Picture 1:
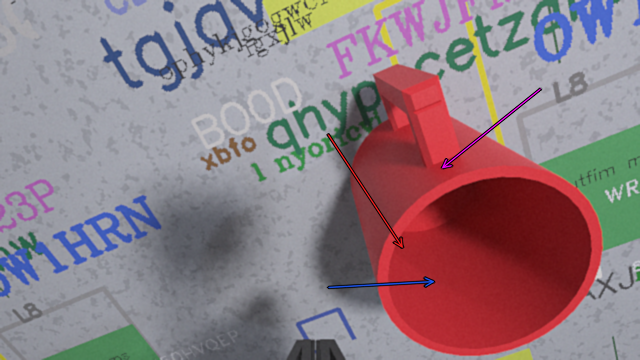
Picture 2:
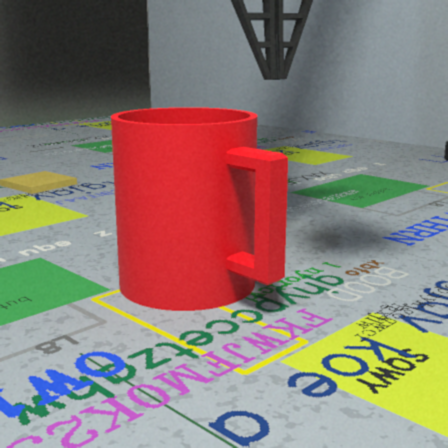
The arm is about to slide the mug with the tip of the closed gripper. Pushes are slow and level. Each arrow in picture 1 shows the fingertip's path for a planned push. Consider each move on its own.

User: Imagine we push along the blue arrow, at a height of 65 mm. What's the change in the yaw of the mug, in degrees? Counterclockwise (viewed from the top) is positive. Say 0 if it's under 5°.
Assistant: 32

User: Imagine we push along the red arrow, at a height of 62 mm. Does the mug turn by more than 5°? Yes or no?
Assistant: Yes

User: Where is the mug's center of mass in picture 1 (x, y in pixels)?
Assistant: (434, 193)
